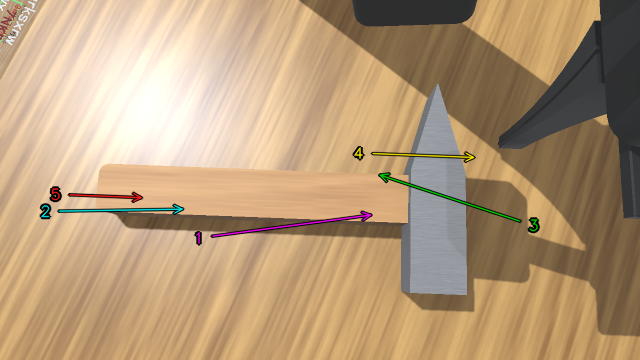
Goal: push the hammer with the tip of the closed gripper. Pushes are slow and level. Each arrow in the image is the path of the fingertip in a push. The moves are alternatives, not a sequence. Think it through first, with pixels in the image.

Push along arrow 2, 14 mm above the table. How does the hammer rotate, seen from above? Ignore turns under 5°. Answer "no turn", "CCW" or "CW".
Center of mass: [416, 207]
Path: [59, 211] to [182, 209]
Looking along the push, its line passes 1 mm left of the center of mass.
That leaves almost no lever to turn it.
Answer: no turn

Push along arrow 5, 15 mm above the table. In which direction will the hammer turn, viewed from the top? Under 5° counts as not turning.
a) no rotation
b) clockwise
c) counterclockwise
Center of mass: [416, 207]
Path: [69, 194] to [141, 197]
Looking along the push, its line passes 1 mm right of the center of mass.
That leaves almost no lever to turn it.
Answer: a
